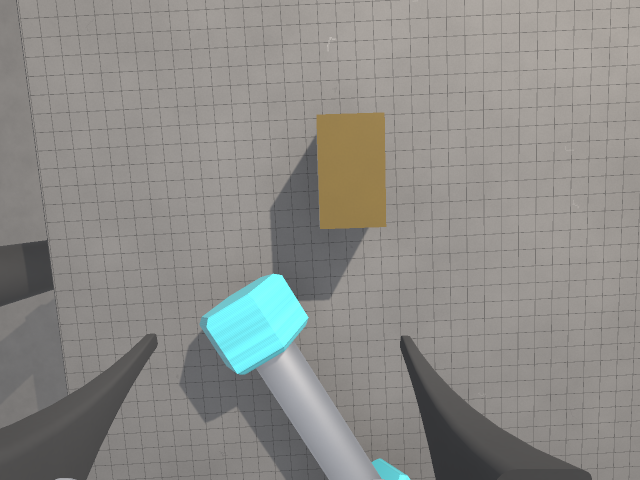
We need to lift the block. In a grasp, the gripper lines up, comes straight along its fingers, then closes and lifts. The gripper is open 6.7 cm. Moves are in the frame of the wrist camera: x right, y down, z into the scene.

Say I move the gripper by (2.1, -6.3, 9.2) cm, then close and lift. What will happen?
It's held firmly, and lifts cleanly.

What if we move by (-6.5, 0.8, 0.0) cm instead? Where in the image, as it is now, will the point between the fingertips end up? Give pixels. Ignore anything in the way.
(43, 368)

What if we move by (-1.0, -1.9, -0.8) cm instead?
(234, 273)

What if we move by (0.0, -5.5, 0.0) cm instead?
(279, 142)

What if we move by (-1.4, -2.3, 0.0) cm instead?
(226, 257)

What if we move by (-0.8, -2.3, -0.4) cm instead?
(248, 256)

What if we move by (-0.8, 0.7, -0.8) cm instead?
(243, 379)

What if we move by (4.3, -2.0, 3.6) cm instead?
(402, 260)

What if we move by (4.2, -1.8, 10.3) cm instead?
(373, 256)
